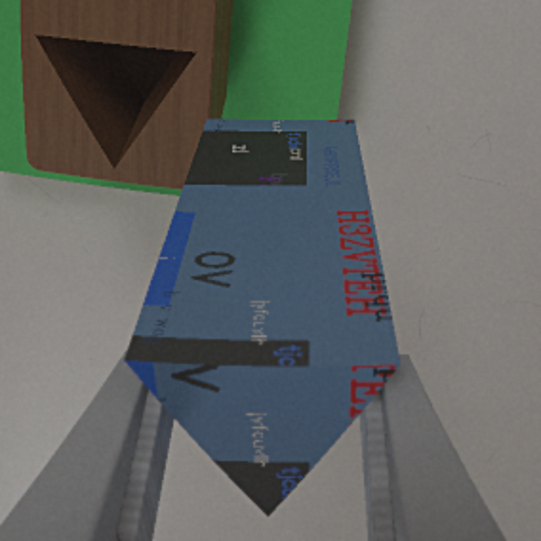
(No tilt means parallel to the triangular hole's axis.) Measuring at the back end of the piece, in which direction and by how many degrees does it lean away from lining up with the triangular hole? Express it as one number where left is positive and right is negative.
+2°
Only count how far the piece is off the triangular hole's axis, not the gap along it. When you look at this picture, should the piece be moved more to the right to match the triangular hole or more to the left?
left
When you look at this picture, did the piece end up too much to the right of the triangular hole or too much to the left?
right
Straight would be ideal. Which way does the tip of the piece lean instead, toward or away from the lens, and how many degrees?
Away from the lens, 7°
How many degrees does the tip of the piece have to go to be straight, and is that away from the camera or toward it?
7°, toward the camera
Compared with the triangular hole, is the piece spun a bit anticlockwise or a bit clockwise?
anticlockwise
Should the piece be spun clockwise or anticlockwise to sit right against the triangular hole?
clockwise
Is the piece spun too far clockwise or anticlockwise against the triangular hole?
anticlockwise
